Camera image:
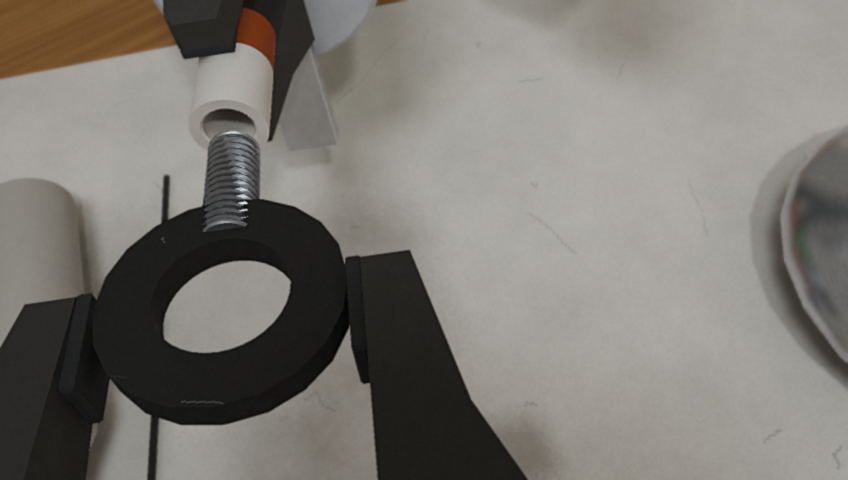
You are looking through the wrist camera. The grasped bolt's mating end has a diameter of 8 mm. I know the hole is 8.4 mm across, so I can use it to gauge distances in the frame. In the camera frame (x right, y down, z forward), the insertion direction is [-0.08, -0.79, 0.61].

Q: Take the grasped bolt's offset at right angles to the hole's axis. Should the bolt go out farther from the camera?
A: Yes

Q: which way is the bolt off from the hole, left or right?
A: right

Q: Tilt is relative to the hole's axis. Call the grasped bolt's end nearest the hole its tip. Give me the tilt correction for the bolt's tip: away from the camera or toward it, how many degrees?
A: Toward the camera, 3°

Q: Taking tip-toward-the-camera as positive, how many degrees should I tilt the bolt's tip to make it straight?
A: 3 degrees

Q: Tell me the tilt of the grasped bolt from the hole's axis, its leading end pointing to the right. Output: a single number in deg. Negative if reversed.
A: -2
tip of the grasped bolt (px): [234, 148]
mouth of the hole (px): [229, 129]
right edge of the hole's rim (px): [255, 133]
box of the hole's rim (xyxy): [202, 110, 255, 148]
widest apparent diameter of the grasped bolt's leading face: 52 px
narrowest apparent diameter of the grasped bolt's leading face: 37 px
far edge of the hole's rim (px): [227, 147]
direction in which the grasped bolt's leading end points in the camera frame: [-0.12, -0.76, 0.64]
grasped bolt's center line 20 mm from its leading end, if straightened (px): [223, 253]
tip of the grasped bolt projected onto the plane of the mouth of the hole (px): [237, 118]
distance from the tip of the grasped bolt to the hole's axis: 0.3 cm
